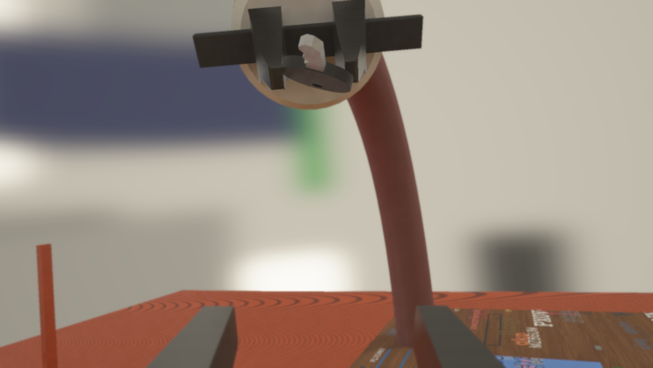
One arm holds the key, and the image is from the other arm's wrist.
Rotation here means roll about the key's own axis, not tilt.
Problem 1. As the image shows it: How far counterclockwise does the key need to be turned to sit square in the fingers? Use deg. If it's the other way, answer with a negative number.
20

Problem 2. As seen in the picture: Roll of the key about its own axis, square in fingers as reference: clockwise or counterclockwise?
Clockwise

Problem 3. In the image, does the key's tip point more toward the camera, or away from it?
Toward

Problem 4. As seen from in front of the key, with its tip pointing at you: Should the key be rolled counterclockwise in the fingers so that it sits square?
Yes
